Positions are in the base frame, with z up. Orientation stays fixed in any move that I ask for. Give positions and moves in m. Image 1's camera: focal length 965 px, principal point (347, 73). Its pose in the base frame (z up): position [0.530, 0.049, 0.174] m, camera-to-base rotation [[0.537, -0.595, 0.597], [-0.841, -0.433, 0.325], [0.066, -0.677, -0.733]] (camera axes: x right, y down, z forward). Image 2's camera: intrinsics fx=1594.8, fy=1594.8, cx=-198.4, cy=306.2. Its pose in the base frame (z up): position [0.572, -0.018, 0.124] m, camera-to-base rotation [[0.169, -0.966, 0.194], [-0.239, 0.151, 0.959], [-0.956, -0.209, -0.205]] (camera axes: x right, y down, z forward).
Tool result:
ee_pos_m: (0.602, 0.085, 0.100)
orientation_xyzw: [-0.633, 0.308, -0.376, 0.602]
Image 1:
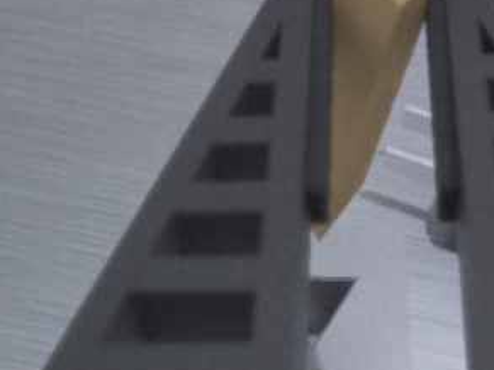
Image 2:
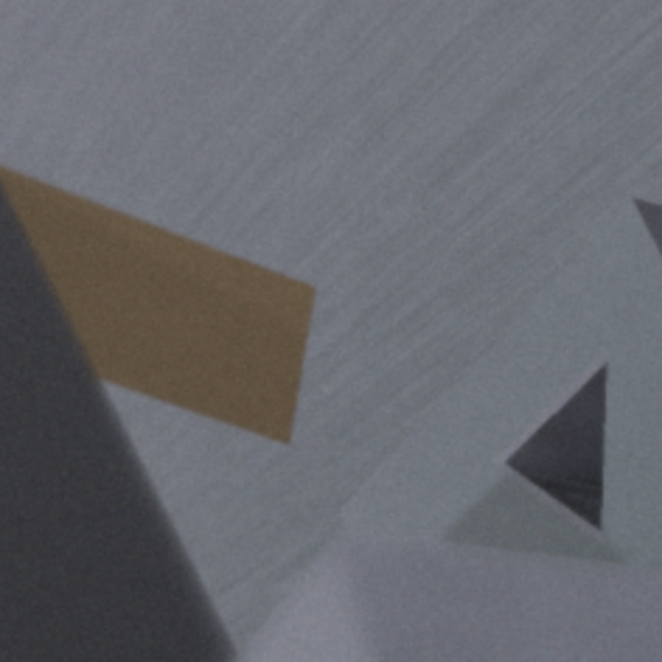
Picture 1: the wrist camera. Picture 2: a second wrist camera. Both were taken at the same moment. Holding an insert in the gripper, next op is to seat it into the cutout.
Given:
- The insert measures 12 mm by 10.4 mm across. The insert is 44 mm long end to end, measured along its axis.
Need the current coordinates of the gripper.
(0.602, 0.085, 0.100)
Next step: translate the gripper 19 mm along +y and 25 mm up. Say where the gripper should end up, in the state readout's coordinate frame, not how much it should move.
(0.602, 0.104, 0.125)
